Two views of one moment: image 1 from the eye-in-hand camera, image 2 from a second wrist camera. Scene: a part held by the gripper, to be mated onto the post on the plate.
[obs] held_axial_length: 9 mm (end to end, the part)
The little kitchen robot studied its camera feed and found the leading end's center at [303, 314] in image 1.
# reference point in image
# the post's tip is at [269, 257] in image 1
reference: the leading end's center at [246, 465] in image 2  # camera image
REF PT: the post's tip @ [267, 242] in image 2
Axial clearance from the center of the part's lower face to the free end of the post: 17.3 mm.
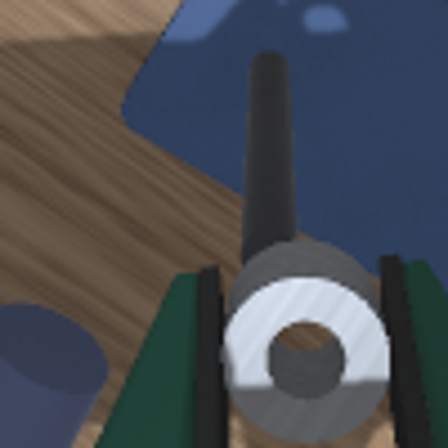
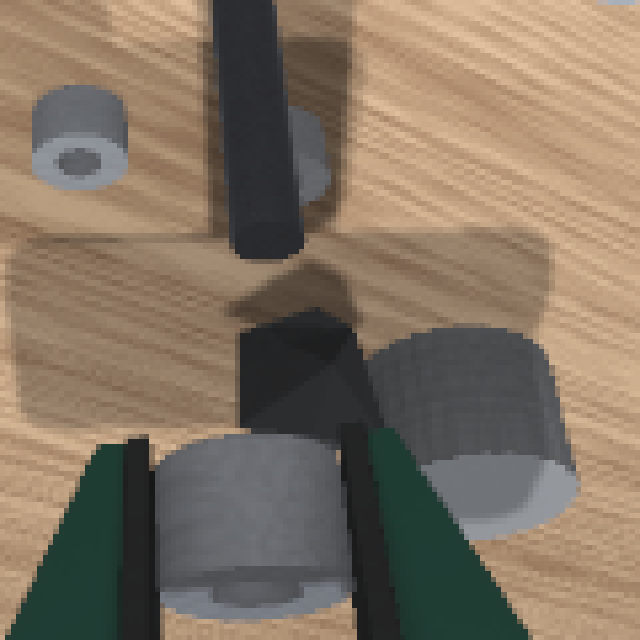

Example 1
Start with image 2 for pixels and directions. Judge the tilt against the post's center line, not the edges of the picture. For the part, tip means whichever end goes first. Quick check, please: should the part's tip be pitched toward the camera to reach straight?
No
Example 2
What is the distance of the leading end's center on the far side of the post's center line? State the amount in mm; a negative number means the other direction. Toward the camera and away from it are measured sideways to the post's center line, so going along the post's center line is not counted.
2.8
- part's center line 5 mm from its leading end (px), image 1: [304, 338]
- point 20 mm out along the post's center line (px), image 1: [269, 363]
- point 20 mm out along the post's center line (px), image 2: [293, 480]
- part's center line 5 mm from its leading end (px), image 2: [251, 534]
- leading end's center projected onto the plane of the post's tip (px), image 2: [229, 264]
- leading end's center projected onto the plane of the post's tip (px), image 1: [298, 229]
